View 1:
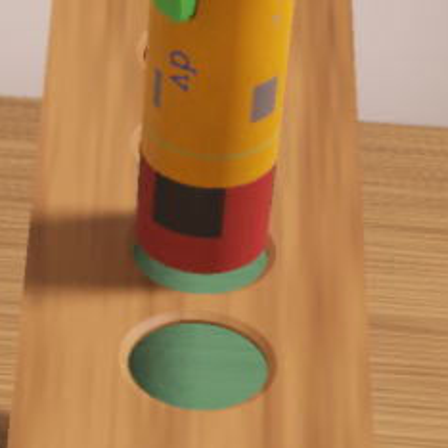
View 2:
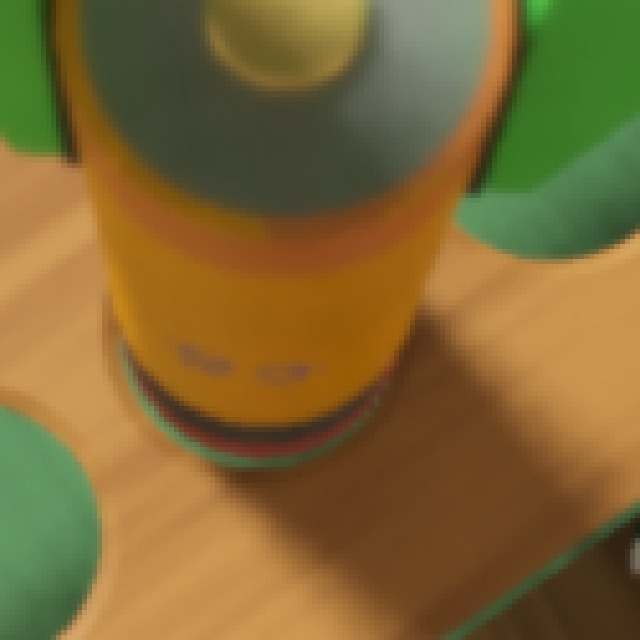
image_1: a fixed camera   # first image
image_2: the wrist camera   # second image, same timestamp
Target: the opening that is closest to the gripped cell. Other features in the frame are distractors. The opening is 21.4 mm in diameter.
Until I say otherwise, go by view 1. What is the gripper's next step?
It's lined up and straight, so slide it straight in.
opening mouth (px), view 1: (200, 248)
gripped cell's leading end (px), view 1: (201, 234)
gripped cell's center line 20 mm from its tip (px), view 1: (210, 127)
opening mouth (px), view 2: (258, 328)
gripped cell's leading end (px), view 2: (261, 321)
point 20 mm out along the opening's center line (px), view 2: (263, 271)
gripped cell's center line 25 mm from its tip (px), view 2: (267, 244)
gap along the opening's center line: 3 mm
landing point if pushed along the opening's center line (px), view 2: (260, 328)
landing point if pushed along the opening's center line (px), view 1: (200, 248)
